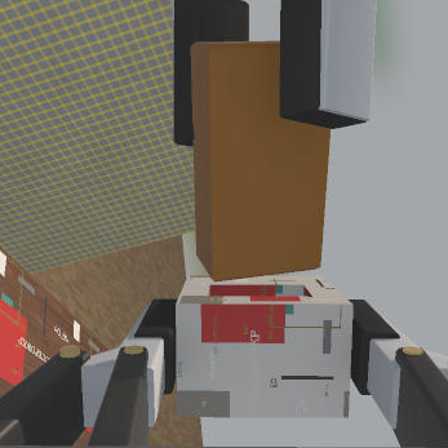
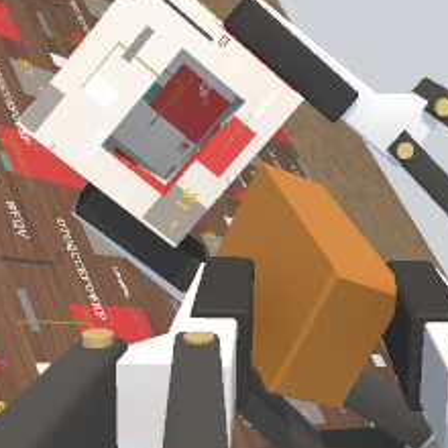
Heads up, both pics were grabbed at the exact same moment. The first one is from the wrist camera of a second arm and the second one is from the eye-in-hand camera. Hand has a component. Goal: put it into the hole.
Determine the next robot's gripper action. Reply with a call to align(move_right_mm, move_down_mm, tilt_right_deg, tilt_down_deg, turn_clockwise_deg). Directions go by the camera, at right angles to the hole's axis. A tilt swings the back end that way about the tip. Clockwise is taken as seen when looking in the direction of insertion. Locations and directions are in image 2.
align(-21.8, -22.5, -11, -10, 16)

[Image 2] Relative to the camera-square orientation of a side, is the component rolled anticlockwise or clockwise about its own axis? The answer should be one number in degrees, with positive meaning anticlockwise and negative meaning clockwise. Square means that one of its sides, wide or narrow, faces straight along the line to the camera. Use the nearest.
36

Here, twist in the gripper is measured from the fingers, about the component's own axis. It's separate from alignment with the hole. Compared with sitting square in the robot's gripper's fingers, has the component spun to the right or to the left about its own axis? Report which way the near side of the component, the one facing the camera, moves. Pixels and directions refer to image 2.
Right
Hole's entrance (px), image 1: (258, 290)
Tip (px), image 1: (256, 264)
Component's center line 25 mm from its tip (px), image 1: (258, 170)
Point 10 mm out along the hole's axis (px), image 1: (258, 259)
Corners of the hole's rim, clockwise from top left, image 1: (210, 284), (303, 284), (312, 296), (208, 296)
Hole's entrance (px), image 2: (173, 123)
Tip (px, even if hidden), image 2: (264, 222)
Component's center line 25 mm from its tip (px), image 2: (294, 271)
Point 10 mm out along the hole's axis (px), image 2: (172, 131)
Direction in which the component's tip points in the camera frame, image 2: [-0.28, -0.44, 0.85]
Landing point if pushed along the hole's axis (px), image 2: (260, 208)
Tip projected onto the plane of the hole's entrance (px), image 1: (256, 312)

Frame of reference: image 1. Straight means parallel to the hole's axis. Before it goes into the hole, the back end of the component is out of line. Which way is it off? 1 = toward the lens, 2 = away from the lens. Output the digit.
1

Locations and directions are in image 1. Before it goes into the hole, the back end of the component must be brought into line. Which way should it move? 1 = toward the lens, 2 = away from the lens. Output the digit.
2
